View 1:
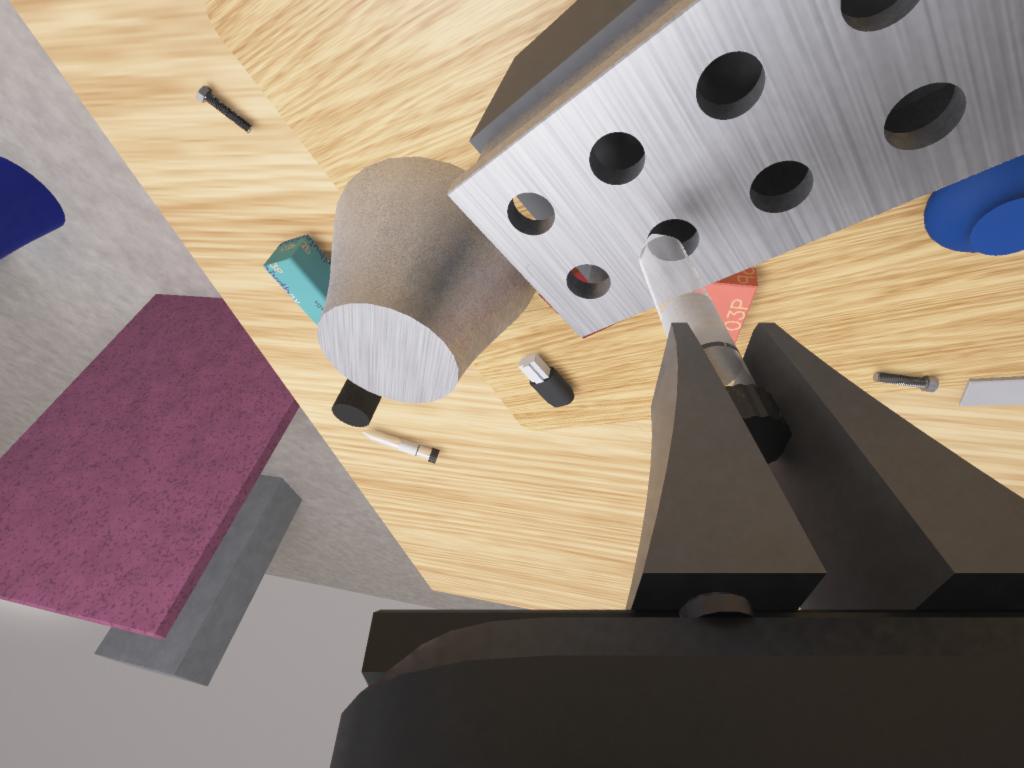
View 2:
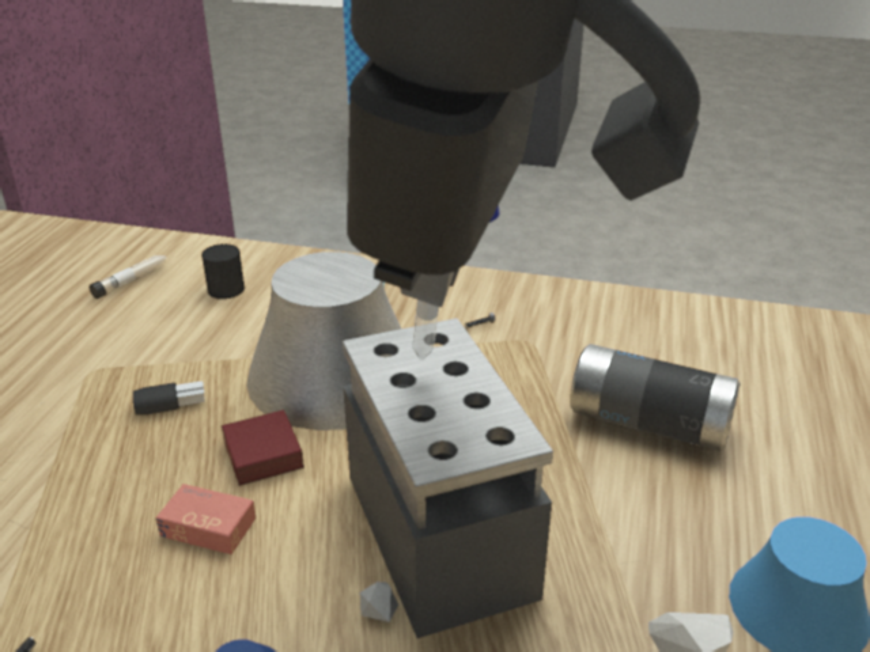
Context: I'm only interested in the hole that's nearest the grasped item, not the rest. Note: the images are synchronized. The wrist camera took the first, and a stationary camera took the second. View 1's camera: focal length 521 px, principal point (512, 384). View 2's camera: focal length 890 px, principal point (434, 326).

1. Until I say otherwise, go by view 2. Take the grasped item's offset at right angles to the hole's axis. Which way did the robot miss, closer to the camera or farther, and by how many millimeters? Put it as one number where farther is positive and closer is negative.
+2.5 mm
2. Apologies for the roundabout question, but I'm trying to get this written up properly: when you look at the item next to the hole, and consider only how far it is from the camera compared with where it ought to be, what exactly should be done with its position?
Move it closer to the camera
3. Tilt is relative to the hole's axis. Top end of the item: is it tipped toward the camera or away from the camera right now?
toward
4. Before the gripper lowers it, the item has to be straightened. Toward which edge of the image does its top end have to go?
Left
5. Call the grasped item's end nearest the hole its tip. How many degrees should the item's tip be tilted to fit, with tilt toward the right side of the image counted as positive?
5°
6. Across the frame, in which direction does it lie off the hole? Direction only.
right
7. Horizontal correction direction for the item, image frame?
left
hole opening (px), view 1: (672, 240)
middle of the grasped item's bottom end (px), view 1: (653, 238)
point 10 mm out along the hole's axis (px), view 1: (671, 266)
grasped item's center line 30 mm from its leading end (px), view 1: (687, 314)
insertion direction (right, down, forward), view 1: [0.21, -0.77, 0.60]
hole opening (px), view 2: (403, 380)
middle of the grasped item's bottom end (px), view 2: (421, 358)
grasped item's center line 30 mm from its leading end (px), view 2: (427, 312)
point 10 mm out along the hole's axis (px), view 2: (402, 361)
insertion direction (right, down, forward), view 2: [0.00, 0.84, 0.55]
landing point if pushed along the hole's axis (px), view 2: (421, 376)
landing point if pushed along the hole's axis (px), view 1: (655, 214)
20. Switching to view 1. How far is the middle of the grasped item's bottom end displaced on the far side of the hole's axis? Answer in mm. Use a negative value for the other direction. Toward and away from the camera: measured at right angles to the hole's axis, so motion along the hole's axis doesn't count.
-7.5
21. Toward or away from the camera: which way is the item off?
Toward the camera
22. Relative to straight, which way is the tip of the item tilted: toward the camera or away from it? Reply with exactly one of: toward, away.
away
